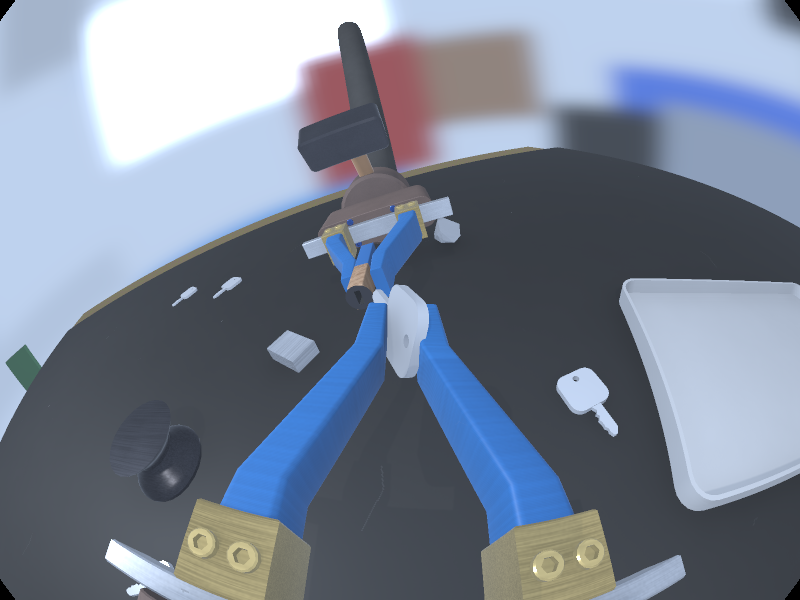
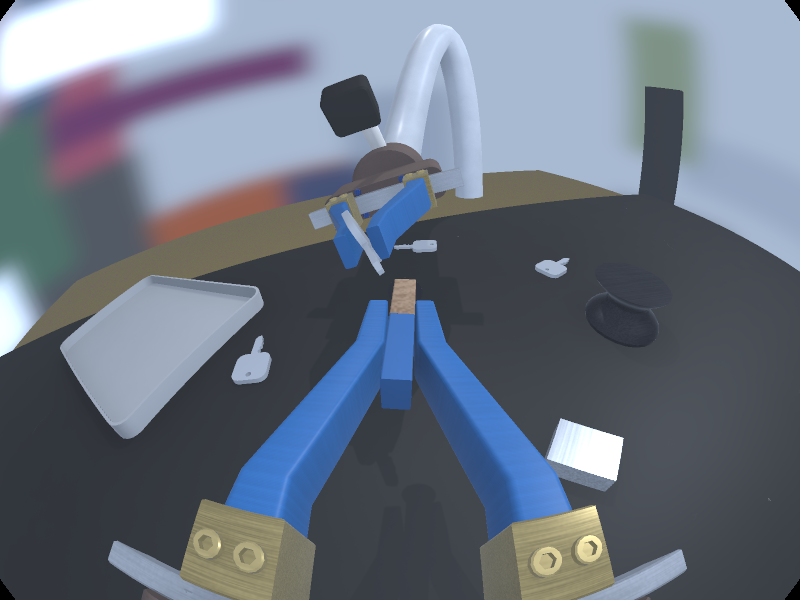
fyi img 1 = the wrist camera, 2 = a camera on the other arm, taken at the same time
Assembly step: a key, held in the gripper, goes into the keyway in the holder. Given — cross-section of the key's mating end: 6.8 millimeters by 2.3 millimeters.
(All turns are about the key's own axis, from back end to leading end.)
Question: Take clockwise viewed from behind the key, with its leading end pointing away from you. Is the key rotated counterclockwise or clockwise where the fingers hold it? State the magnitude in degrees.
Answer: clockwise, 10°

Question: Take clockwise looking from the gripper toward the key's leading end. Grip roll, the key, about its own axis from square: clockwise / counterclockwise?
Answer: clockwise

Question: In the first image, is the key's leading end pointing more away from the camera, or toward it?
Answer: away
